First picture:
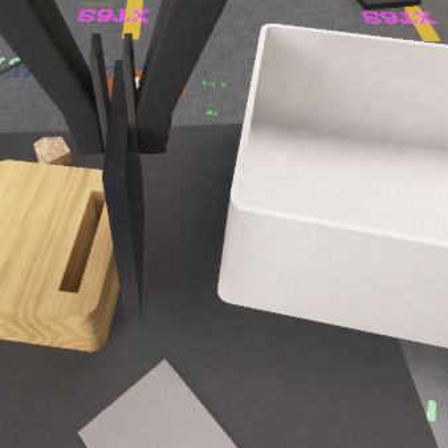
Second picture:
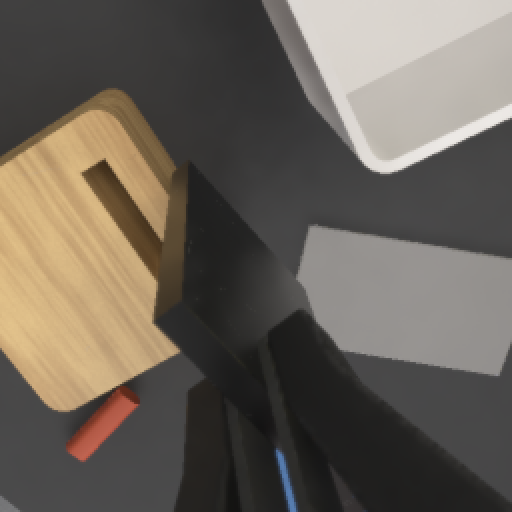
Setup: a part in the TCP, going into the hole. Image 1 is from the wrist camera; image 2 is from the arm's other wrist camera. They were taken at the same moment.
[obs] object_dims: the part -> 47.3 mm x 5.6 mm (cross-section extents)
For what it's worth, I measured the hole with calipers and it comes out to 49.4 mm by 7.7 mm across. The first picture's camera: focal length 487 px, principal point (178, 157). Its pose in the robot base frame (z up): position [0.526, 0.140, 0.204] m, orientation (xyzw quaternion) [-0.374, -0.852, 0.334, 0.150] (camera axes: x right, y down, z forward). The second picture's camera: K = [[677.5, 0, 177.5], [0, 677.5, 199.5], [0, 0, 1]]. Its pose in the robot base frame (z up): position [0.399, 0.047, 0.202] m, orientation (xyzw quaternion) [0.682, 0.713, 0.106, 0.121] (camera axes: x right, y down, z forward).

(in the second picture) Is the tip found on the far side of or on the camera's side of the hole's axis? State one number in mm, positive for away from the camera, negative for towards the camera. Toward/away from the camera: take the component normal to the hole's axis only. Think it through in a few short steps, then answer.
The second picture: tip at (240, 231), hole at (144, 241)
The first picture: tip at (135, 261), hole at (85, 237)
Let g be the gap along the axis, d the offset away from the second picture's camera, and s the offset to the right in the second picture
s ≈ 25.2 mm
In the second picture it looks -7.2 mm out along the axis: 0.38 g + 0.91 d - 0.17 s = -7.2
In the first picture it looks -14.1 mm out along the axis: 0.57 g - 0.42 d - 0.71 s = -14.1
Solving: g = 3.3 mm, d = -4.6 mm
=> -4.6
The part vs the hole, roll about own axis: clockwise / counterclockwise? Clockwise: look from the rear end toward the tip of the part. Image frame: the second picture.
counterclockwise
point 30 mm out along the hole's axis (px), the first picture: (74, 191)
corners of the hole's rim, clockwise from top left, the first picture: (91, 190), (108, 192), (77, 293), (58, 290)
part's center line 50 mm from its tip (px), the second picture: (255, 326)
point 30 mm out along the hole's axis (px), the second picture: (134, 290)
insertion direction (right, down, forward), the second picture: [0.03, -0.32, 0.95]
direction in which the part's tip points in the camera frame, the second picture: [0.03, -0.32, 0.95]
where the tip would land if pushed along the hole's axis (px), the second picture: (239, 227)
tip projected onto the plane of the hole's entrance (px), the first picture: (136, 265)
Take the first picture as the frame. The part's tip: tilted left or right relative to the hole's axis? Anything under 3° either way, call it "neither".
neither
